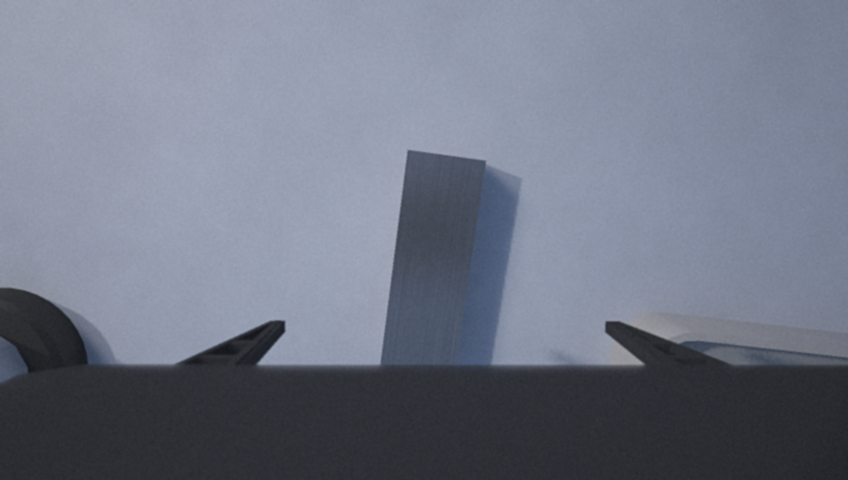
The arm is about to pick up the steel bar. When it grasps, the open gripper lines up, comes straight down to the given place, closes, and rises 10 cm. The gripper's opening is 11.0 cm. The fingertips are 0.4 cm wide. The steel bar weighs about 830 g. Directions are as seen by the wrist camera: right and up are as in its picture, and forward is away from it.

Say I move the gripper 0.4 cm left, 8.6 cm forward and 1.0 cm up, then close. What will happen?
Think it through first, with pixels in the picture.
Open fingertips: (329, 275) and (530, 276)
Their height above the table: 2.2 cm
Way in: clear.
Between the pads: nothing. They close 0.2 cm short of it.
Answer: The fingers miss it, and close on air.

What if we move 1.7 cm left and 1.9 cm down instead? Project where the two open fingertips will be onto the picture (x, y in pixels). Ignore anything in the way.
(236, 382) and (555, 382)

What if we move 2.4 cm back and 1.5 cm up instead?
(258, 289) and (640, 290)

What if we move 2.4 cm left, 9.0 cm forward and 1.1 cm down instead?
(296, 311) and (493, 312)

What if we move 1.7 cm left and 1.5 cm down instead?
(237, 369) and (556, 369)
